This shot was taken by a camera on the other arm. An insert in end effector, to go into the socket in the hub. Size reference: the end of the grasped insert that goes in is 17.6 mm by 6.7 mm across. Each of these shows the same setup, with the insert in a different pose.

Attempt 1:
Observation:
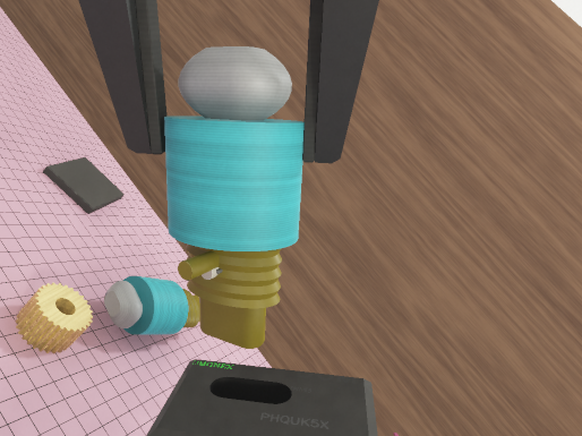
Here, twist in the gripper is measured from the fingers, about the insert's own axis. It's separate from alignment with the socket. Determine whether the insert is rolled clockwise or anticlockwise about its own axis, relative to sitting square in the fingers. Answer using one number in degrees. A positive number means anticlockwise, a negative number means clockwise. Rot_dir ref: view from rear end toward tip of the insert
-24
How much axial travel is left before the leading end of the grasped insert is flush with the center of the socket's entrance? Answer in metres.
0.0112 m

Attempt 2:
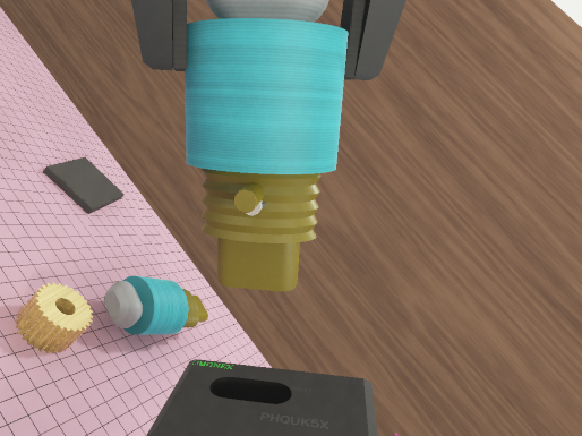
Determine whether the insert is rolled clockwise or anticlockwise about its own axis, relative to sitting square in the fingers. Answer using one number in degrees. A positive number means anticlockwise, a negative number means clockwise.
-23
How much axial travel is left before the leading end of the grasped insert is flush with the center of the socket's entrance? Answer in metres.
0.0268 m

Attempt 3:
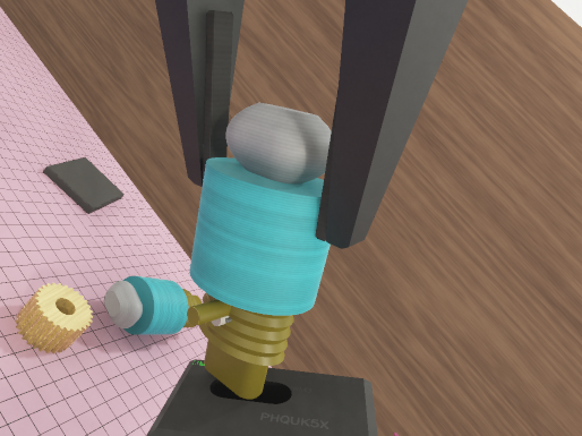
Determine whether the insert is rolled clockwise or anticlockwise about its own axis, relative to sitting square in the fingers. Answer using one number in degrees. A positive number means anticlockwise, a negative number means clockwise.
0
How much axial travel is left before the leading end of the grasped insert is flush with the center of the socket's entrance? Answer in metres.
0.0014 m

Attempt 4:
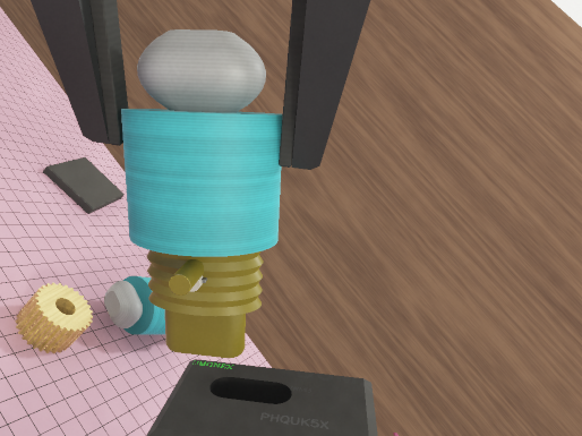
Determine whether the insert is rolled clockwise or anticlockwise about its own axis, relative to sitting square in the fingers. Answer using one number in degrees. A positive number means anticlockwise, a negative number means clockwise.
0
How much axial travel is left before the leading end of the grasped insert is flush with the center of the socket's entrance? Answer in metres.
0.0126 m

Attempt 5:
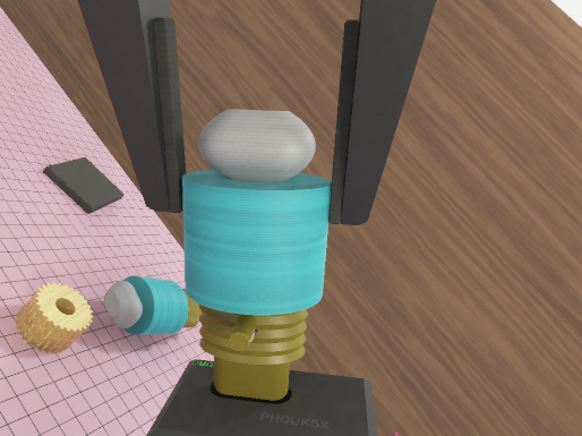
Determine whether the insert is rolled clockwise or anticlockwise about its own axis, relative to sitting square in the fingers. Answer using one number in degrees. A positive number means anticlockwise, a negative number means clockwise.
0
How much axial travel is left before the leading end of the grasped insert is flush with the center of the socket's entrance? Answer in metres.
0.0001 m
